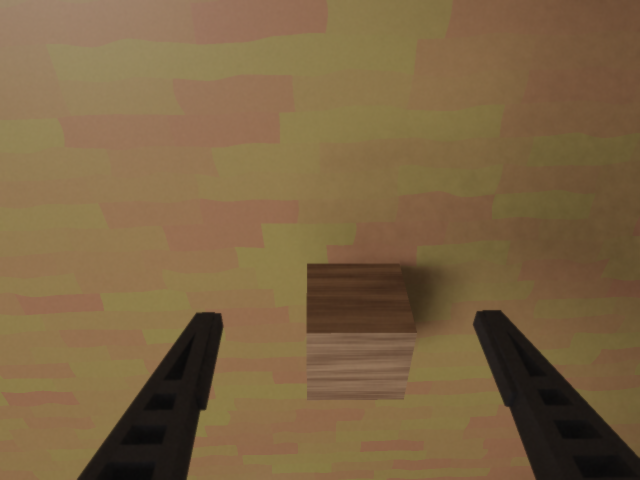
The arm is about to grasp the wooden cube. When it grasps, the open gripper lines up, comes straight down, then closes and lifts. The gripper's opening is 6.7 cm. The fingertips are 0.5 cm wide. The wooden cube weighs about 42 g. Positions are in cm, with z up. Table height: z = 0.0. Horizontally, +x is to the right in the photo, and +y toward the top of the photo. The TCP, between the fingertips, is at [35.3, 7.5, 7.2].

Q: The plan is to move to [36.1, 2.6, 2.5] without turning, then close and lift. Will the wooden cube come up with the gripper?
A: Yes
